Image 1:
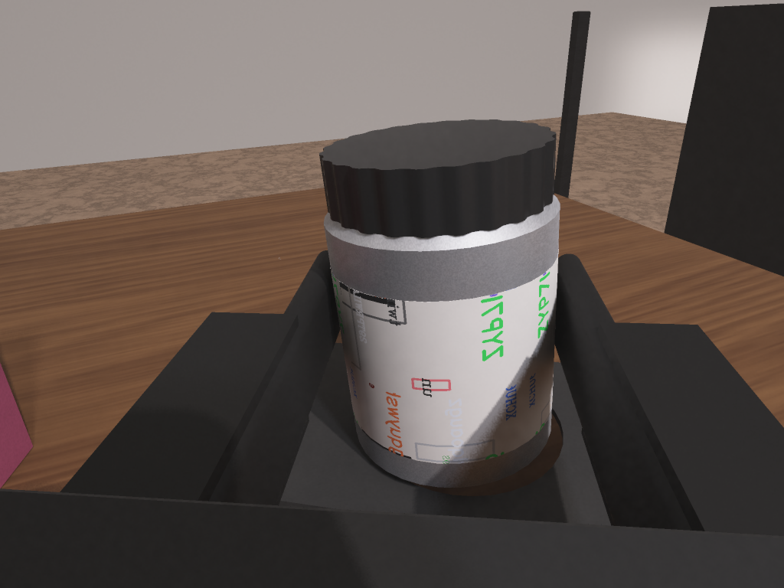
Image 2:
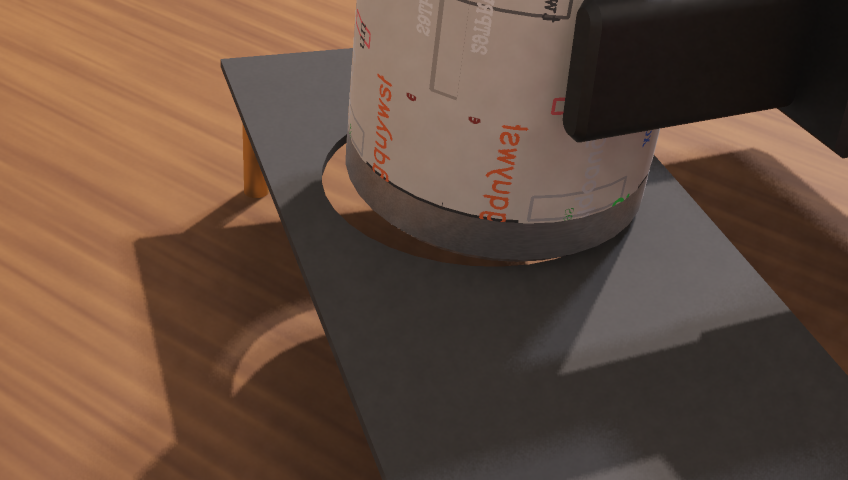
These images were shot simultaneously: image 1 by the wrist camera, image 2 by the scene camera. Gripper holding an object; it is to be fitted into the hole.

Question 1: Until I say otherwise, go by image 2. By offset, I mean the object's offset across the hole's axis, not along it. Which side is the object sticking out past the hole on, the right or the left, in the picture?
right
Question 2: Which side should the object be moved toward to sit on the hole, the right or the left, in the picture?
left
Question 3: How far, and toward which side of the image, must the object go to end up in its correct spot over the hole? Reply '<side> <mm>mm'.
left 3mm
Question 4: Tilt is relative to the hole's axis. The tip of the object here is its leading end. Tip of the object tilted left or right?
Left
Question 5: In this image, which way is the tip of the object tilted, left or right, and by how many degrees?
Left, 3 degrees
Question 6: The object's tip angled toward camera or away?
away
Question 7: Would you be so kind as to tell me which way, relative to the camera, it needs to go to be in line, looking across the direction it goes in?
Away from the camera
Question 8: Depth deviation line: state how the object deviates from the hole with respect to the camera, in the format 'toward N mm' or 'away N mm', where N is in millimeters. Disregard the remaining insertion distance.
toward 2 mm
